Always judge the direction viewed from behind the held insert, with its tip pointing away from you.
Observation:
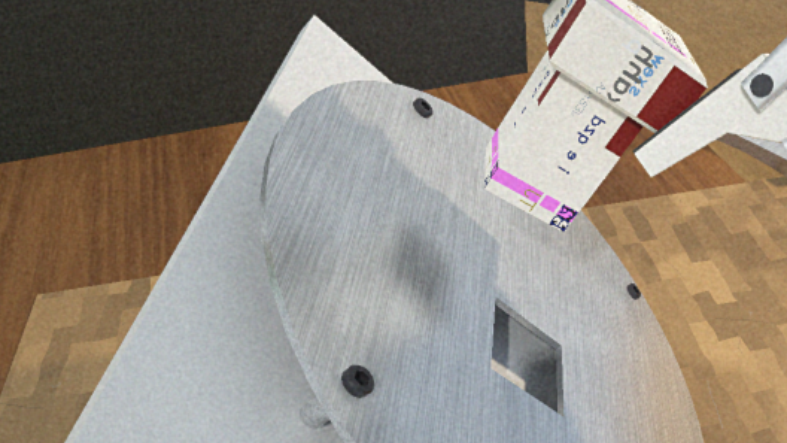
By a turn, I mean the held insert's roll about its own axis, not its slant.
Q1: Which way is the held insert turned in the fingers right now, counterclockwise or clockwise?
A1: Counterclockwise

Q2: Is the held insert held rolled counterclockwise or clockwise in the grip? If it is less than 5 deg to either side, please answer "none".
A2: Counterclockwise

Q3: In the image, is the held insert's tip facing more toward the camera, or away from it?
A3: Away
